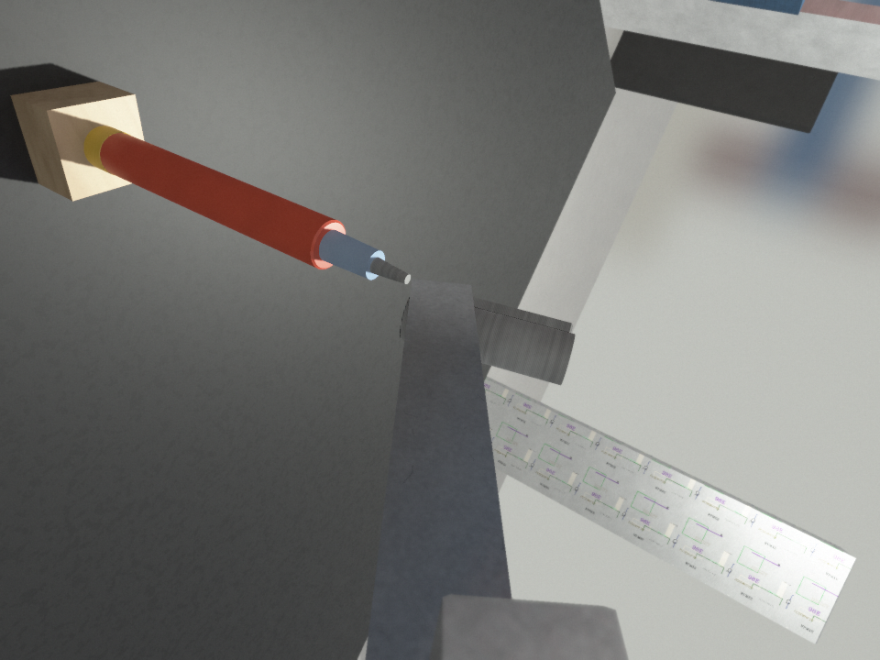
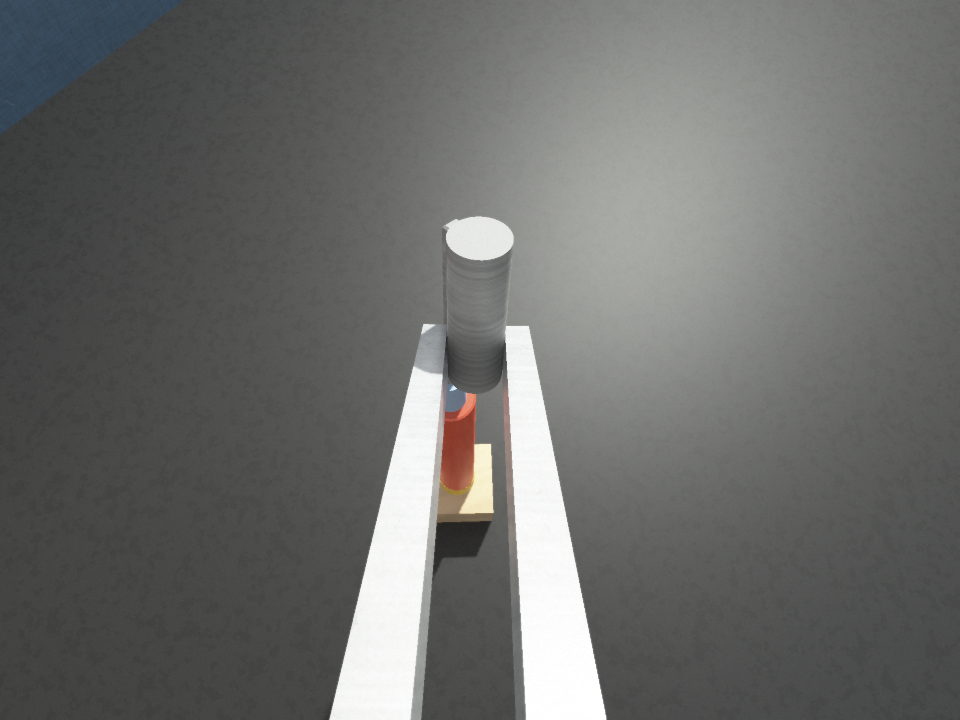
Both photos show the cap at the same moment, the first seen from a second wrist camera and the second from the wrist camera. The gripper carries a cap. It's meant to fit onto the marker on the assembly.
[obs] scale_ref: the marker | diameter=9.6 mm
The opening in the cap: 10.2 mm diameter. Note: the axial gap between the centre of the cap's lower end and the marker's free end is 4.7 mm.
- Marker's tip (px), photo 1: (407, 279)
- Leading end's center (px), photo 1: (408, 315)
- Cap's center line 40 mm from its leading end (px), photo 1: (554, 356)
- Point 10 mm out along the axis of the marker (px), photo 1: (438, 292)
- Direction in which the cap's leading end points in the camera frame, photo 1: [-0.95, -0.26, 0.16]
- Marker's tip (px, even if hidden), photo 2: (447, 360)
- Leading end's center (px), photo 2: (474, 373)
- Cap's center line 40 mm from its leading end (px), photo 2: (479, 250)
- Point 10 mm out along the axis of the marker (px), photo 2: (446, 344)
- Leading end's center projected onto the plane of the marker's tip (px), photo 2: (474, 380)
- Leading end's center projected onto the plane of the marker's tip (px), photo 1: (393, 309)
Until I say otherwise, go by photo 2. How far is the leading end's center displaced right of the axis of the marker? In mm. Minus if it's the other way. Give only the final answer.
6.8
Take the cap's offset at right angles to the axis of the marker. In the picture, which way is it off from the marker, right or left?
right
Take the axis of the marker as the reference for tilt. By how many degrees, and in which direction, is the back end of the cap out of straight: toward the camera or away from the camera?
16°, away from the camera
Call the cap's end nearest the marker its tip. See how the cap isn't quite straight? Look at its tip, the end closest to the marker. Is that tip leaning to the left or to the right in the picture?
Left
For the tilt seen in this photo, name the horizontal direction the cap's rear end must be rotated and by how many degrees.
Left, 2°
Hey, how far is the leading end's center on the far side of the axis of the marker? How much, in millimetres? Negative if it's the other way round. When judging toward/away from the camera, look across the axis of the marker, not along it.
-5.7
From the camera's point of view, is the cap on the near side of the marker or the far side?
The near side.
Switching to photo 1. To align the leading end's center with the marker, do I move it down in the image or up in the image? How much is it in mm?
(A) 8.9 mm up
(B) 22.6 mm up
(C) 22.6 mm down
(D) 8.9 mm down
A
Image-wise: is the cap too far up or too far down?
Too far down
